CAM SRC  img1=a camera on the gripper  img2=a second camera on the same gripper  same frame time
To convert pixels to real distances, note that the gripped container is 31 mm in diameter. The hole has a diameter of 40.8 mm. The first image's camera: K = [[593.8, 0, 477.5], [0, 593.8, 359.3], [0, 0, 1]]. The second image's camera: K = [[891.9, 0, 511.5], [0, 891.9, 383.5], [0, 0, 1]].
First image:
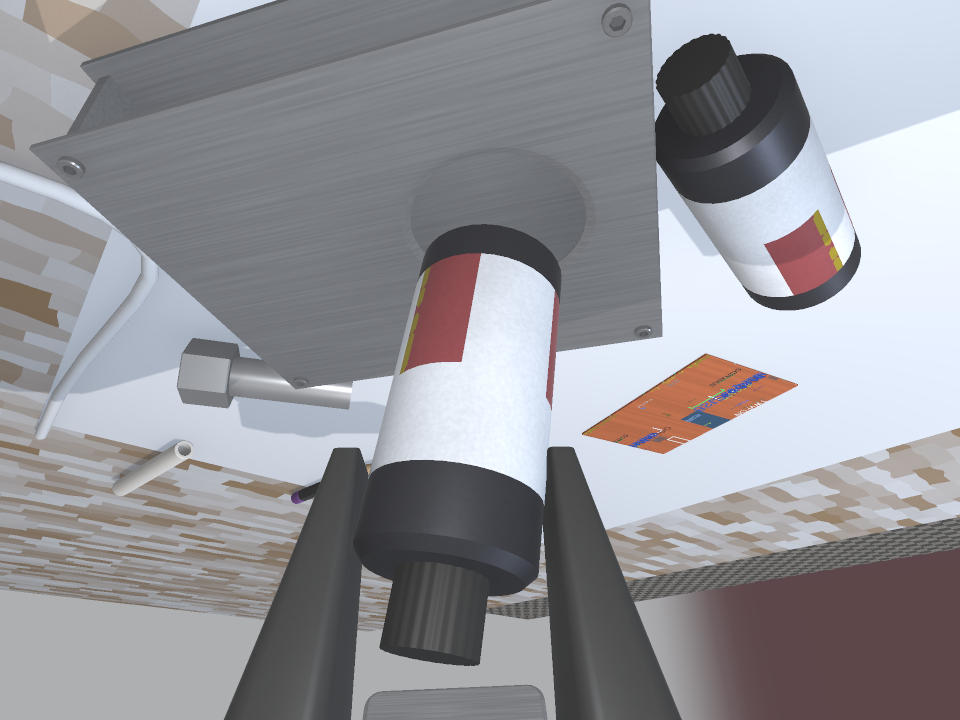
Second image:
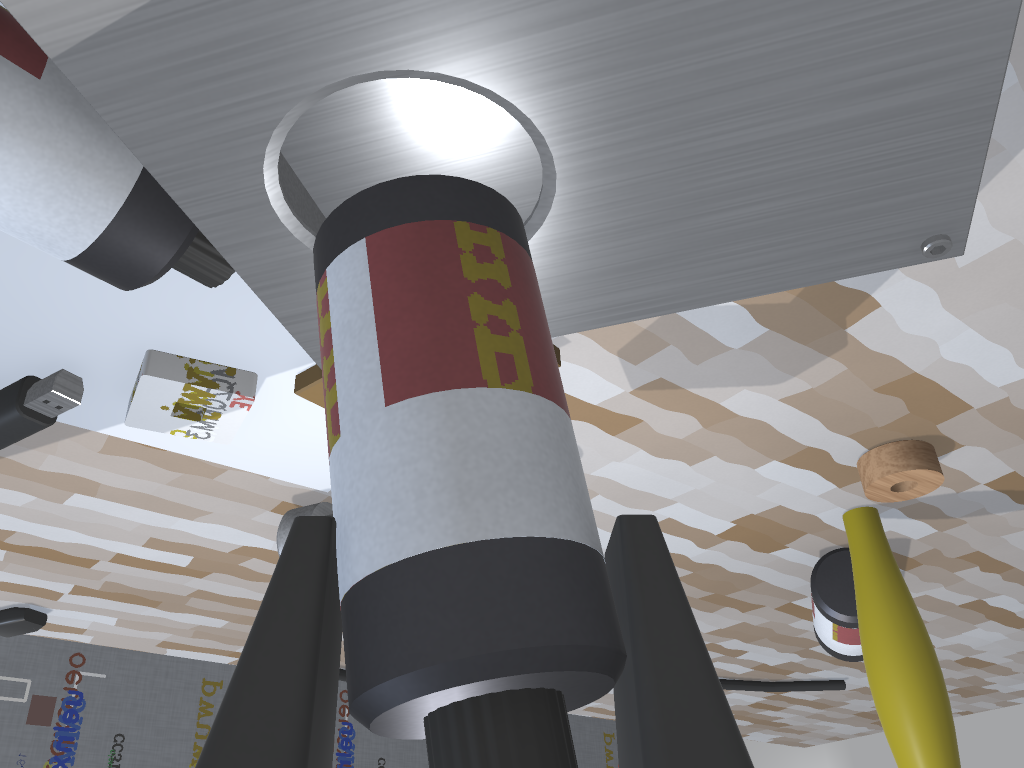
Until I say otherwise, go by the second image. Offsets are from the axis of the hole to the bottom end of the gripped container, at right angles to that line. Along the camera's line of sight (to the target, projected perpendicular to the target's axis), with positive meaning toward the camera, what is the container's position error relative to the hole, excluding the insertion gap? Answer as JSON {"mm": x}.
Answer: {"mm": 1.3}

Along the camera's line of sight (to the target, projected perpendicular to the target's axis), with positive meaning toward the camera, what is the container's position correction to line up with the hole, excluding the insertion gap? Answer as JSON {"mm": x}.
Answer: {"mm": -1.3}

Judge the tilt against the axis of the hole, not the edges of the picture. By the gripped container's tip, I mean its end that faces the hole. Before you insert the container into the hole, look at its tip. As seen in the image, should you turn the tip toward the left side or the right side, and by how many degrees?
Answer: The right side, 7 degrees

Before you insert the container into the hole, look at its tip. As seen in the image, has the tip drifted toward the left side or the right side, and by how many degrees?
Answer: The left side, 7 degrees

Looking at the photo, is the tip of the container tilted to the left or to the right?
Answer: To the left.

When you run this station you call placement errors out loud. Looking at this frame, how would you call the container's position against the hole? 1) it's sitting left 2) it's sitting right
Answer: 2
